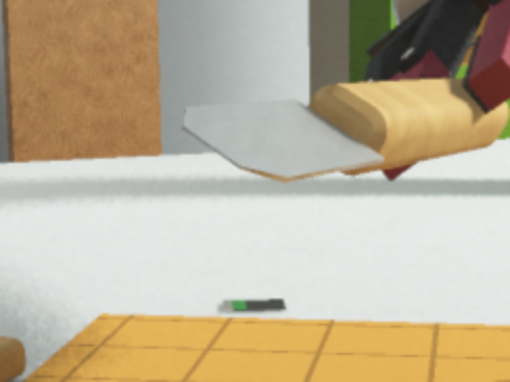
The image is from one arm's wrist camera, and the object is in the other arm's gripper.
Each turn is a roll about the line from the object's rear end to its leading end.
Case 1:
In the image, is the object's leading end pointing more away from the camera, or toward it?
toward
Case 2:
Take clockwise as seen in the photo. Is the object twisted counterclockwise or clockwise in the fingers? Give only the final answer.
counterclockwise
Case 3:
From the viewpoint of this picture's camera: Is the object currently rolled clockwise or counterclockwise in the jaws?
counterclockwise
